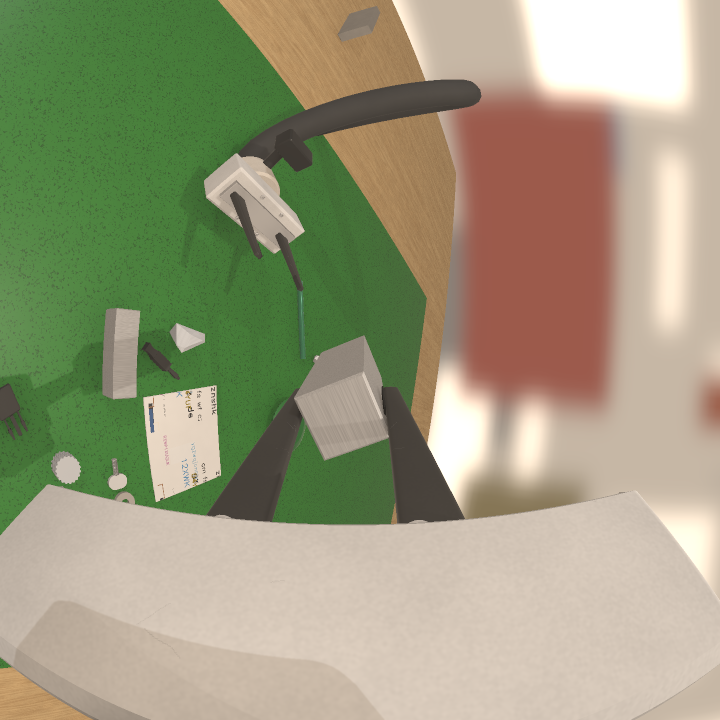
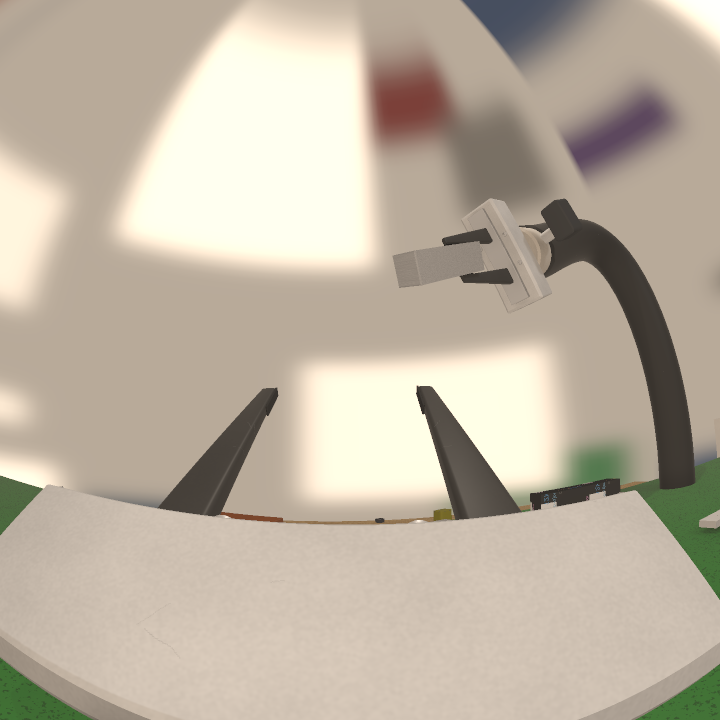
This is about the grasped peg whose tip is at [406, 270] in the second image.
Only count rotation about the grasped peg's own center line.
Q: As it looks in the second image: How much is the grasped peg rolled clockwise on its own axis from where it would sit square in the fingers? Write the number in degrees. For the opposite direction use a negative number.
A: 21
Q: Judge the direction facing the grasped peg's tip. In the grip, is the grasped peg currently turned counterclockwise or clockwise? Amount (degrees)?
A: Clockwise, 21°
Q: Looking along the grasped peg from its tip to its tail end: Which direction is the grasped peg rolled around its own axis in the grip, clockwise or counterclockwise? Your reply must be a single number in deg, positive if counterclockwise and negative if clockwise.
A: -21
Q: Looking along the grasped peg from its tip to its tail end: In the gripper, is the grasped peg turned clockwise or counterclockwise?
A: Clockwise
